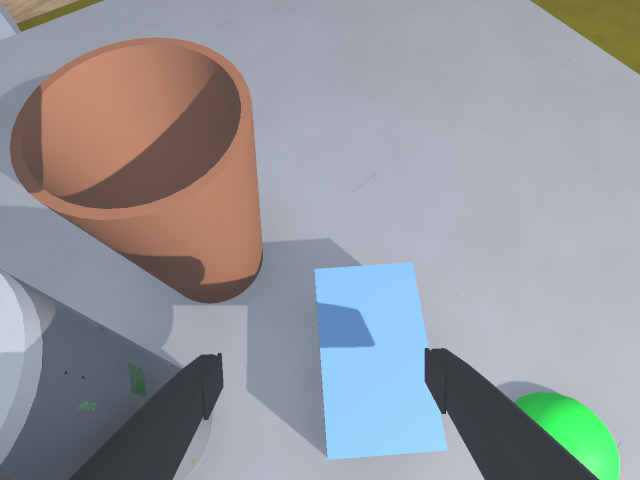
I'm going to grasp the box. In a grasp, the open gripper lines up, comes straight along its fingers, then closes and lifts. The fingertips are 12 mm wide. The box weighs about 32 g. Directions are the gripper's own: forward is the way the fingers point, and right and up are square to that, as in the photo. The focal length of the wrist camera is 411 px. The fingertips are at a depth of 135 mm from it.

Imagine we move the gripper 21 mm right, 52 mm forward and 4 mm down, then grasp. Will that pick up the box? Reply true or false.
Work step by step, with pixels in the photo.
Open fingertips: (295, 324) and (440, 320)
Their height above the table: 21 mm
Way in: clear.
The fingers overlap it by 29 mm from their tips.
Width at the pads: 42 mm
Once gripped, the pads press on it head-on.
Weight: about 32 g
Center of mass: (369, 360)
The pads can hold that.
Answer: true
